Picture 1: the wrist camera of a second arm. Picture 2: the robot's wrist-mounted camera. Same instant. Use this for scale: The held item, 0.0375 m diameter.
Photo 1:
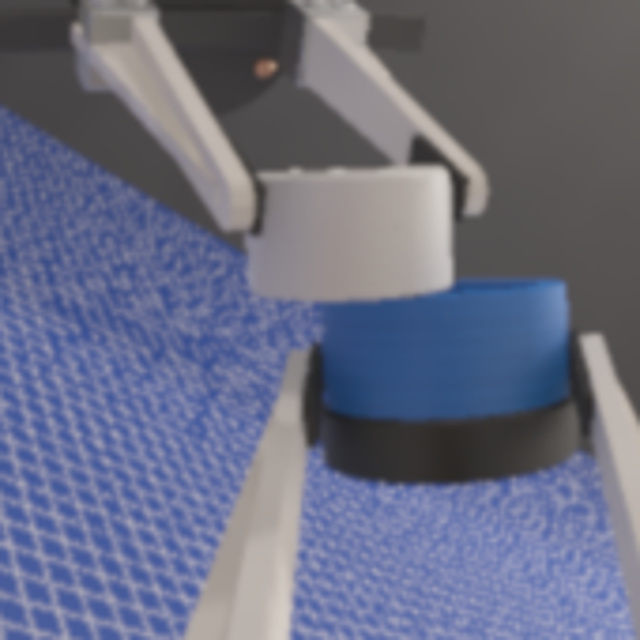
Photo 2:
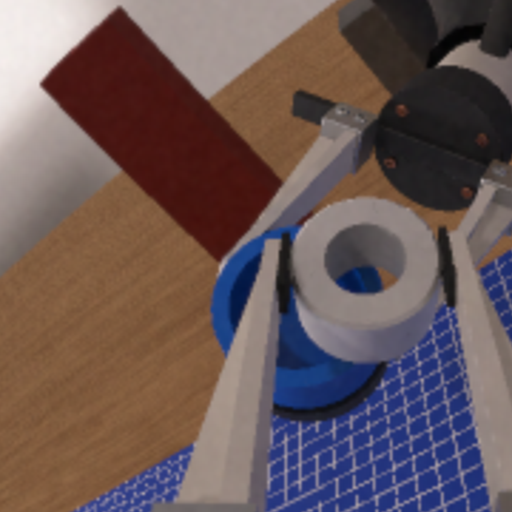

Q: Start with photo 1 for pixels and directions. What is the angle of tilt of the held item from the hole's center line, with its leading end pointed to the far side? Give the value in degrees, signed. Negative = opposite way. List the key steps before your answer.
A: If it were straight, the held item would be seen about 87° from end-on
It's seen about 83° from end-on
Its tail end leans 87 - 83 = 4° to the near side, so its leading end points to the far side
Answer: 4

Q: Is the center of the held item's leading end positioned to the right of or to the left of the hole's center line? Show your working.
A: Leading end at (350, 286), hole at (442, 287)
Gap along the axis ≈ 1.6 mm
Pushed straight in, it lands at (350, 294)
Its miss has a component of 91.4 px left
Scale that way ≈ 5.27 px/mm
Offset = 91.4 / 5.27 = 17.3 mm
Answer: Left

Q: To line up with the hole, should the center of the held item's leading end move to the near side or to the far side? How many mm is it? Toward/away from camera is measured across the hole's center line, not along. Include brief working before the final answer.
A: Photo 1: leading end at (350, 286), hole at (442, 287)
Photo 2: leading end at (367, 298), hole at (296, 302)
Let g be the gap along the axis, d the offset away from photo 1's camera, and s the offset to the right in photo 1
s ≈ -17.3 mm
In photo 1 it looks 1.2 mm out along the axis: 1.0 g + 0.05 d = 1.2
In photo 2 it looks -4.5 mm out along the axis: 0.4 g - 0.69 d + 0.61 s = -4.5
Solving: g = 1.6 mm, d = -7.8 mm
Answer: 7.8 mm to the far side

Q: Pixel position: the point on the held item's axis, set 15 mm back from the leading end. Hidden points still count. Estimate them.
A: (347, 205)

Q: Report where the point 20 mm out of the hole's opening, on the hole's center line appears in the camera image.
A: (437, 184)

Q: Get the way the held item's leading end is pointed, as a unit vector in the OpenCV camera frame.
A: [0.02, 0.99, 0.14]

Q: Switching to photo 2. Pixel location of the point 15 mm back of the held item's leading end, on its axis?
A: (365, 271)

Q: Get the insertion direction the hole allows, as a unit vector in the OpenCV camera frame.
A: [0.00, 0.51, 0.86]

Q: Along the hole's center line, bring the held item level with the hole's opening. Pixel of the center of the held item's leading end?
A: (367, 300)
